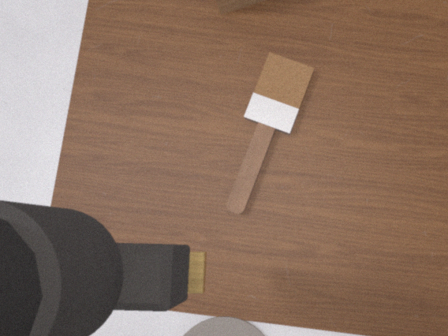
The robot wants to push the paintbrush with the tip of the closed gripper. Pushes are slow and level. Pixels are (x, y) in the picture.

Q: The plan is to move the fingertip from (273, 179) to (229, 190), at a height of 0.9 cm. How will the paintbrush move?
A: It slides, and turns clockwise by about 15° (seen from above).
